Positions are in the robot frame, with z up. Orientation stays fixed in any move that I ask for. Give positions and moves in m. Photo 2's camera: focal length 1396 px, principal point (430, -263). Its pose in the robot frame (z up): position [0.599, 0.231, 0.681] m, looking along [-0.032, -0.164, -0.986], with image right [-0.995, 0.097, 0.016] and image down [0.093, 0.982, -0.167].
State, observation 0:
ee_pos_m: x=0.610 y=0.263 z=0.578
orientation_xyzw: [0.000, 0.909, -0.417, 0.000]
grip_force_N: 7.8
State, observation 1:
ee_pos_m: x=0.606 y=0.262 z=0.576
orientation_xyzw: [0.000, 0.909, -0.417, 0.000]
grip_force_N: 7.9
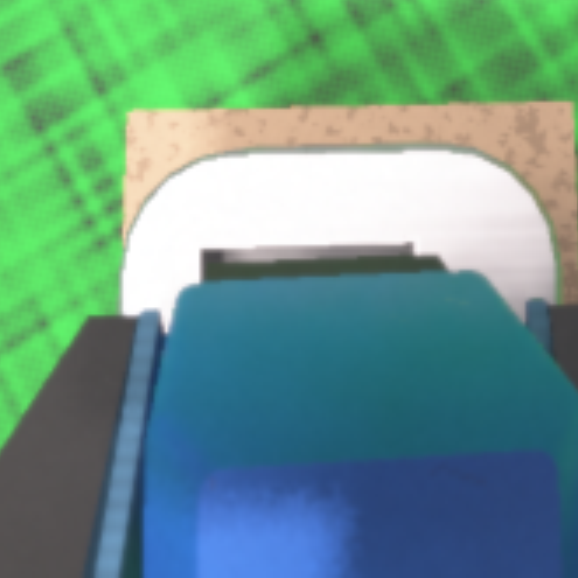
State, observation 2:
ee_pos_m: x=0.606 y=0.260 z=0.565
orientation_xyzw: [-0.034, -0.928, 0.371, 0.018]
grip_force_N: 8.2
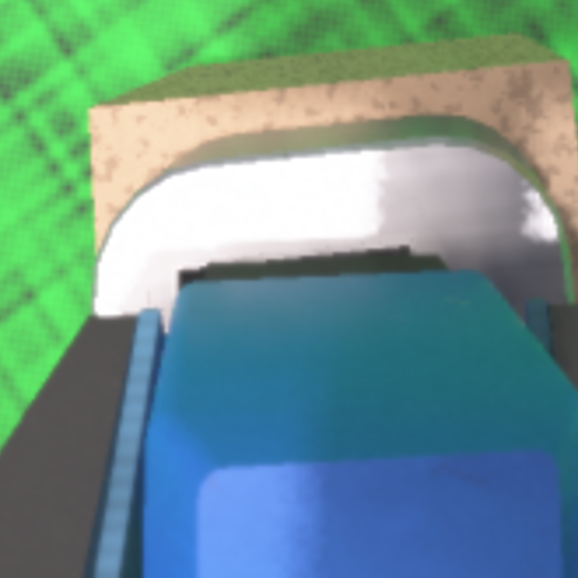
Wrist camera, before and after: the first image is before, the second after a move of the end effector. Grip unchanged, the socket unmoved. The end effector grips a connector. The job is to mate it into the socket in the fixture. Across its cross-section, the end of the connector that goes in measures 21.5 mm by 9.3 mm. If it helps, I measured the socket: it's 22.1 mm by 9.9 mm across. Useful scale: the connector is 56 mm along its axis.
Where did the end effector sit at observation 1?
x=0.606 y=0.262 z=0.576
